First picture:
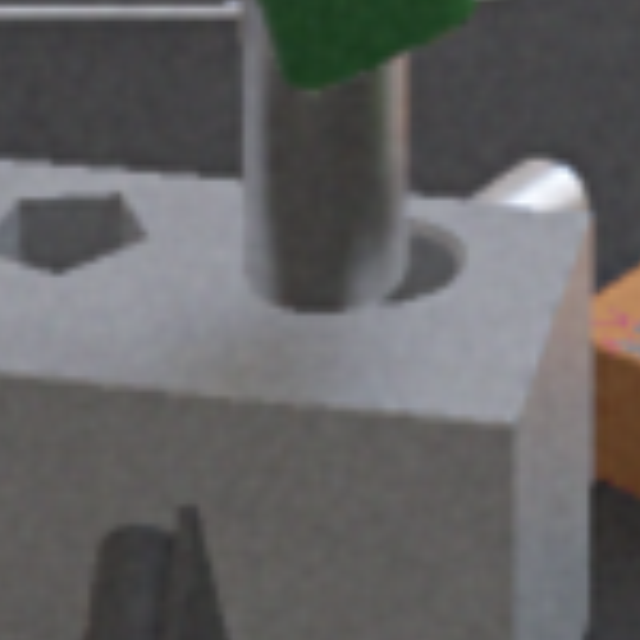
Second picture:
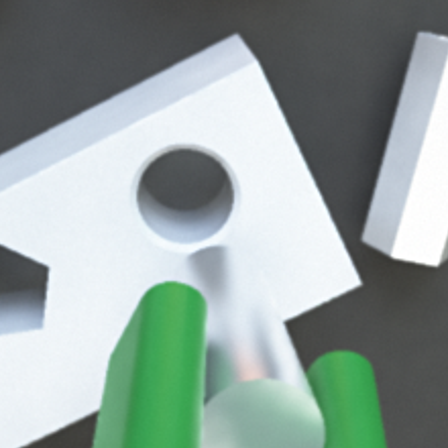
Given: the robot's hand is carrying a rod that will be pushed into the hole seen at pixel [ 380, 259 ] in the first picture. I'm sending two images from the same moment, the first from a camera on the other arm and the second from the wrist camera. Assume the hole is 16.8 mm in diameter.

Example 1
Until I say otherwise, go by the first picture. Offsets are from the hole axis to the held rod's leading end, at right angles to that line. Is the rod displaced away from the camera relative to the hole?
No
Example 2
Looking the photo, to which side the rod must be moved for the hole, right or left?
Right
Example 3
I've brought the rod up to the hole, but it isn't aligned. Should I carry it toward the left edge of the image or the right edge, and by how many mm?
The right edge, 5.9 mm
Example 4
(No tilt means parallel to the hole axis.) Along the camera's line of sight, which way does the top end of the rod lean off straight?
Toward the camera
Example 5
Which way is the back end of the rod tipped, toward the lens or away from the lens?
Toward the lens
